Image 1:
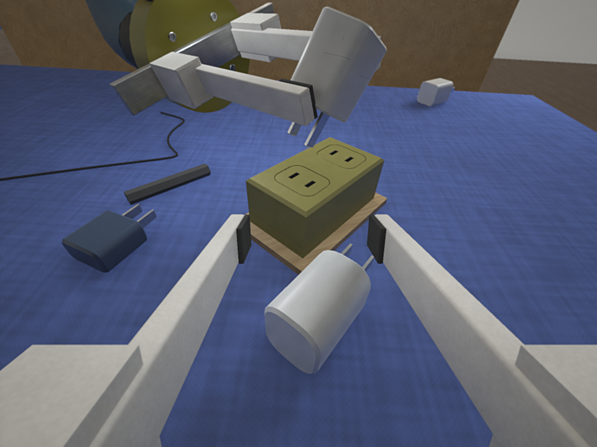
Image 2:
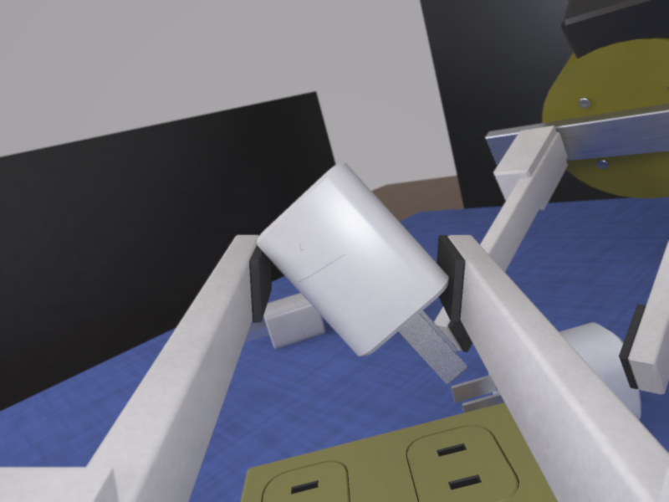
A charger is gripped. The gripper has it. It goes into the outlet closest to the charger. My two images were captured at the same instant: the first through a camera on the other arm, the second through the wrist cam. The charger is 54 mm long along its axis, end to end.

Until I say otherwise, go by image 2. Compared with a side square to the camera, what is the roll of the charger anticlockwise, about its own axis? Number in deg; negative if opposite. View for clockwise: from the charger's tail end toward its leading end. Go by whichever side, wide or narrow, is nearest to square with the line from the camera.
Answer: -6

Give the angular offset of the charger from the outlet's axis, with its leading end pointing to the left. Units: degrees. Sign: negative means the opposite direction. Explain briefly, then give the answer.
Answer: Leading end at (453,366)
50 mm back along its center line: (315,214)
If it were straight, that would be at (406,166)
The difference has a component of 101.5 px to the left
At about 4.31 px/mm, that's 101.5 / 4.31 = 23.5 mm
Its tail end leans asin(23.5 / 50) = 28° that way, so its leading end points to the right
So: -28

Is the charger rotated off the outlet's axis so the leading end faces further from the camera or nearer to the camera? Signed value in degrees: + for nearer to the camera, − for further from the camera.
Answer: 7

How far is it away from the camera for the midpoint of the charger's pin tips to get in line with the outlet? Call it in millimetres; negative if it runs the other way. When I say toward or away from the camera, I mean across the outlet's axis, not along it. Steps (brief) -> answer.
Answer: Image 2: leading end at (453,366), outlet at (457,465)
Image 1: leading end at (299,140), outlet at (301,179)
Let g be the gap along the axis, d the offset away from image 2's camera, and s the offset to the right in image 2
s ≈ 4.6 mm
In image 2 it looks 21.8 mm out along the axis: 0.78 g + 0.62 d - 0.01 s = 21.8
In image 1 it looks 20.0 mm out along the axis: 0.83 g - 0.4 d - 0.38 s = 20.0
Solving: g = 26.9 mm, d = 1.4 mm
So: -1.4

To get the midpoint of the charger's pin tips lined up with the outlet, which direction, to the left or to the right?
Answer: Left

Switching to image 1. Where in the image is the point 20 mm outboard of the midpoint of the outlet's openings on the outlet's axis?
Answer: (303,148)

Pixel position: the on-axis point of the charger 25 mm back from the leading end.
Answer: (323,93)

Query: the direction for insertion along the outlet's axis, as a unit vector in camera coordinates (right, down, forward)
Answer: [-0.04, 0.74, 0.68]

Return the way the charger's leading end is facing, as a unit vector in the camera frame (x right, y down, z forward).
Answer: [-0.46, 0.79, 0.41]

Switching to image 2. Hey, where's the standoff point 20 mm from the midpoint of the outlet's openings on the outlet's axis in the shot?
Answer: (441,397)

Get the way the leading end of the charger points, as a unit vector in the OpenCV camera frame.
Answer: [0.67, 0.74, 0.02]

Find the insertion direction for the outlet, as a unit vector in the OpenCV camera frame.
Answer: [0.26, 0.94, 0.23]

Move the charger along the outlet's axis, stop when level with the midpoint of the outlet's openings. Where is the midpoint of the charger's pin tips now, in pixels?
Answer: (474,458)

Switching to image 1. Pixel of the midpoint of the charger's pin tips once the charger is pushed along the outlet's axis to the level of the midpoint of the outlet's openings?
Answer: (297,183)

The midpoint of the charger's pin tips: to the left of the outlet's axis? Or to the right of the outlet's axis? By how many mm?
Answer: Left, 2.4 mm

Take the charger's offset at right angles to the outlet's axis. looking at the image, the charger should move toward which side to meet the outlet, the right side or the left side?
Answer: the right side
